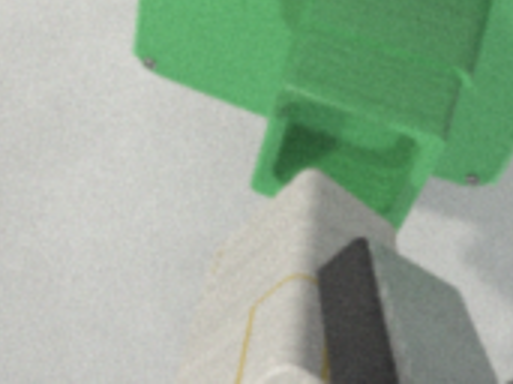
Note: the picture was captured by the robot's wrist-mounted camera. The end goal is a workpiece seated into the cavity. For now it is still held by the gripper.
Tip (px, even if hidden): x=302, y=246
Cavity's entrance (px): x=339, y=170
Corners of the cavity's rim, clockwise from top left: x=292, y=101, x=424, y=146, x=381, y=229, x=265, y=188
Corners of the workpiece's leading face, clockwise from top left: x=209, y=257, x=311, y=165, x=398, y=231, x=294, y=319
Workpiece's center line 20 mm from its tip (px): x=295, y=307
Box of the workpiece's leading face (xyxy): [209, 165, 398, 319]
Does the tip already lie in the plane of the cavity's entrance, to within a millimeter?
No
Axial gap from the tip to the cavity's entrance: 24.6 mm
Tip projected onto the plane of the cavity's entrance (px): x=343, y=147
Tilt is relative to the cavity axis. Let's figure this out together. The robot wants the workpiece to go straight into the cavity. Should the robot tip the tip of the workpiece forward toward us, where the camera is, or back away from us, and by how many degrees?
Forward toward us, 30 degrees.
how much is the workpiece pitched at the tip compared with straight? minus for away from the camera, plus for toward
-30°
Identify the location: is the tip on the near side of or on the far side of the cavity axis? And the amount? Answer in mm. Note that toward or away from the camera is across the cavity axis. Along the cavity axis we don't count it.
7.9 mm to the near side
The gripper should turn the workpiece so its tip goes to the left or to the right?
So the tip goes to the right.
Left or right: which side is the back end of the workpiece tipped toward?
Right
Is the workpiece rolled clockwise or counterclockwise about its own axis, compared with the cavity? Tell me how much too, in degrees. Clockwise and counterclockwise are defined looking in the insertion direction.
26° clockwise
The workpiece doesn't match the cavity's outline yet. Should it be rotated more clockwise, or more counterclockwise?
It should be rotated more counterclockwise.
